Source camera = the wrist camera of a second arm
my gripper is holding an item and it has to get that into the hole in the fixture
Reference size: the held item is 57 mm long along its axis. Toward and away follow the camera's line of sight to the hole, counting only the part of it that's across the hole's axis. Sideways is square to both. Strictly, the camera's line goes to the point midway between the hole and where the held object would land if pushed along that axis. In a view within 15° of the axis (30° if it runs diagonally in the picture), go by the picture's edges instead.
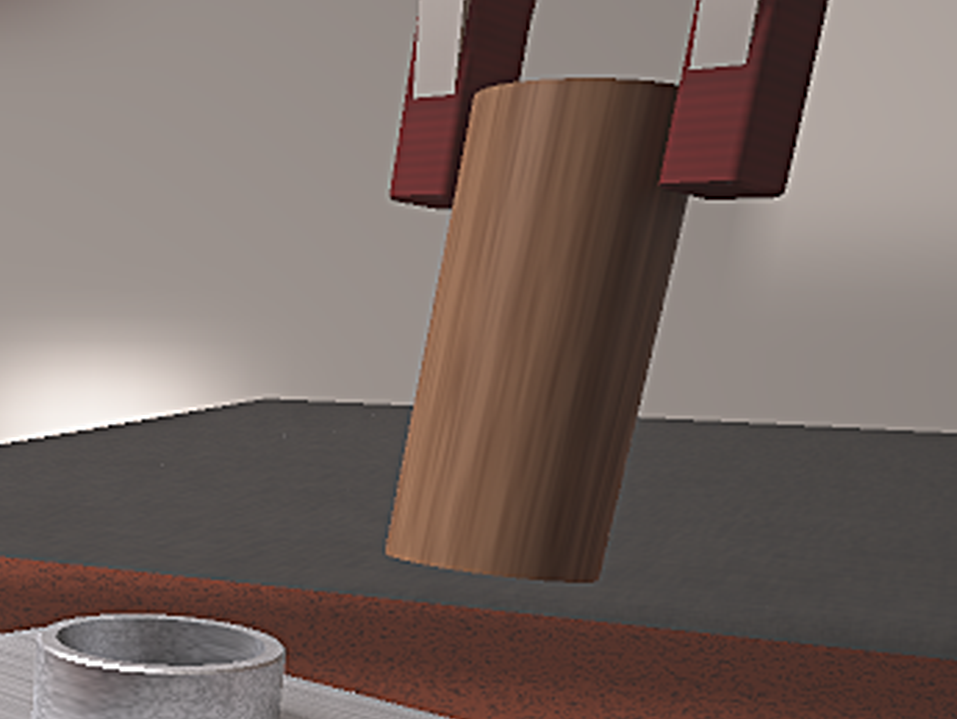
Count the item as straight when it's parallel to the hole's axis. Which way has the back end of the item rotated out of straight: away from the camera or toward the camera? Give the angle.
Away from the camera, 4°

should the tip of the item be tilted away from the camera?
yes

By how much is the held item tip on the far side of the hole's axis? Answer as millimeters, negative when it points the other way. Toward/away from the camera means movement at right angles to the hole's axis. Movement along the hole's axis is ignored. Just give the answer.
22

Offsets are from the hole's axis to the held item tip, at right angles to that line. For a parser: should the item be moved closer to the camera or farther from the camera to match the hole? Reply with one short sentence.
It should be moved closer to the camera.

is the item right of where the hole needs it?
yes

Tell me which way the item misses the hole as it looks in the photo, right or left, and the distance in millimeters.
Right, 39 millimeters

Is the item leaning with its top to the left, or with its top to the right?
Top to the right

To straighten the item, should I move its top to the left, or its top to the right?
Top to the left
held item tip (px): (489, 565)
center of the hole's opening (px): (159, 640)
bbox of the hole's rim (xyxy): [56, 617, 265, 665]
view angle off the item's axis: 85 deg
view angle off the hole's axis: 77 deg

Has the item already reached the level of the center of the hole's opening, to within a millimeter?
no
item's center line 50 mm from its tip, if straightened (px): (549, 157)
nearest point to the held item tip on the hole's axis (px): (164, 574)
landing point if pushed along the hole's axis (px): (479, 629)
